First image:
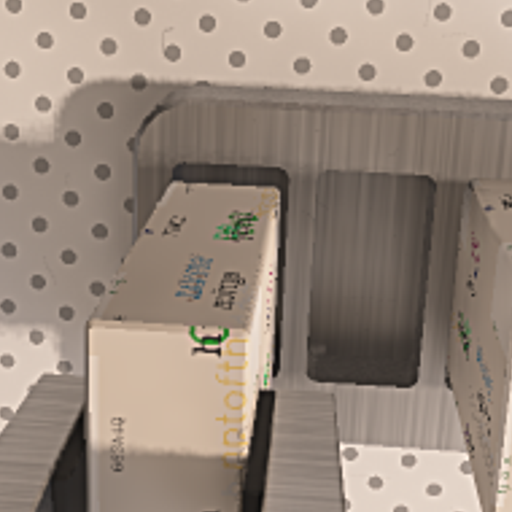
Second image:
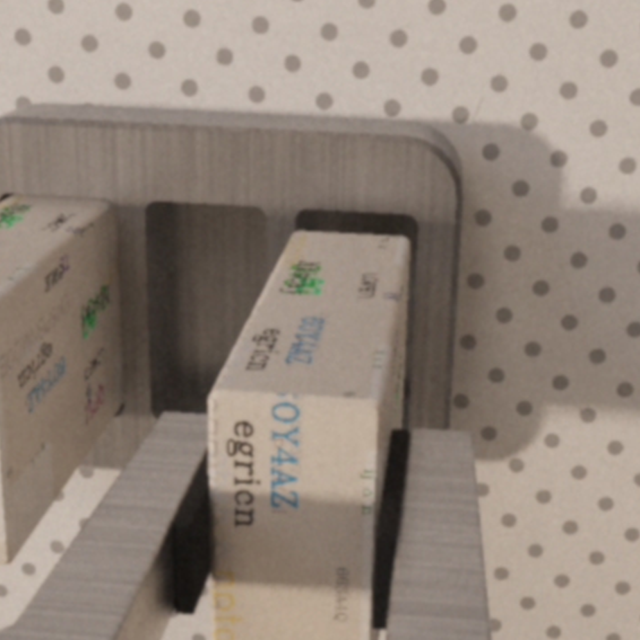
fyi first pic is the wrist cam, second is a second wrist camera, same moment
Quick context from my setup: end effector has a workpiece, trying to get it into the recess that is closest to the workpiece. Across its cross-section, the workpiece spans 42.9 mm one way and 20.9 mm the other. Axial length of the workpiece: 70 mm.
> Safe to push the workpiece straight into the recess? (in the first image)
Yes. It's lined up and straight, so push it straight in.
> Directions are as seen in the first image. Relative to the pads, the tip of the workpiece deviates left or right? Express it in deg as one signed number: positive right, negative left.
0
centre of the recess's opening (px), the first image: [227, 273]
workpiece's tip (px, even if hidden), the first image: [221, 292]
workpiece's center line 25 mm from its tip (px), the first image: [206, 343]
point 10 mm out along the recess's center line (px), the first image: [222, 290]
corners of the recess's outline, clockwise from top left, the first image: [172, 161], [289, 167], [279, 379], [168, 372]
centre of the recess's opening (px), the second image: [353, 325]
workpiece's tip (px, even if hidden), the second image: [347, 346]
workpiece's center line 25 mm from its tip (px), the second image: [333, 403]
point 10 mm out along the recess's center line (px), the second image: [348, 344]
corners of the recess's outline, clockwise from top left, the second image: [295, 208], [418, 214], [408, 436], [292, 429]
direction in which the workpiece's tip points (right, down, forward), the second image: [0.07, -0.31, 0.95]
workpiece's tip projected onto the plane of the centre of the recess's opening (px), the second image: [353, 325]
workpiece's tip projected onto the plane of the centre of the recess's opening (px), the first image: [227, 273]
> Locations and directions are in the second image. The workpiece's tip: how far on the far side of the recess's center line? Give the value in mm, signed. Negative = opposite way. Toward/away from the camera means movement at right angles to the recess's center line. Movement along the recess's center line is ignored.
0.0
